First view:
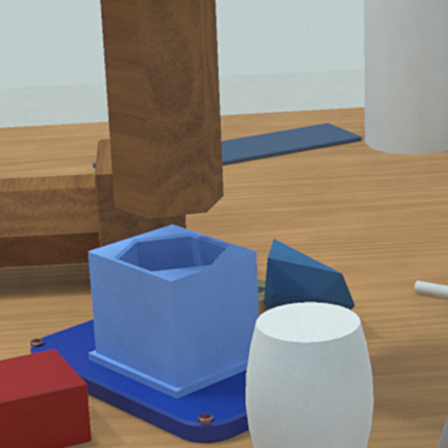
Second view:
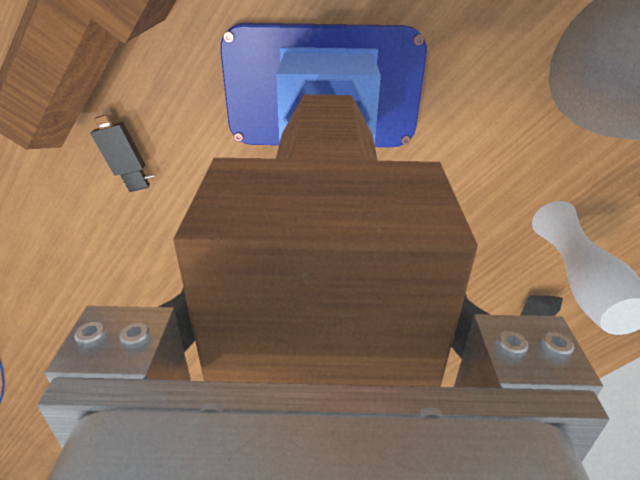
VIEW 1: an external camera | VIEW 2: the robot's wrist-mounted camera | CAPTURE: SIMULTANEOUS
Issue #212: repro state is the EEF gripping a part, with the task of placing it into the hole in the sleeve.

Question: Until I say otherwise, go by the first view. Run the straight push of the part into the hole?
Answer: Yes. It's lined up and straight, so slide it straight in.
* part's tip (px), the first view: x=169, y=201
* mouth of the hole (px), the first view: x=171, y=251
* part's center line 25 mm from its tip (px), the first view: x=165, y=132
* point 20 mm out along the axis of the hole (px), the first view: x=168, y=197
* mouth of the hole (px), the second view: x=327, y=119
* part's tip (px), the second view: x=327, y=134
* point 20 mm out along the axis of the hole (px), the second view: x=327, y=135
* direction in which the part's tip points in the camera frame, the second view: [0.02, -0.58, 0.82]
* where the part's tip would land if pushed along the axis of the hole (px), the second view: x=327, y=118
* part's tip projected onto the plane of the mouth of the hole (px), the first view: x=172, y=251
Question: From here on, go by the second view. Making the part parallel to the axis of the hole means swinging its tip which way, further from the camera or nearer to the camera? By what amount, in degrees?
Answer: 0 degrees
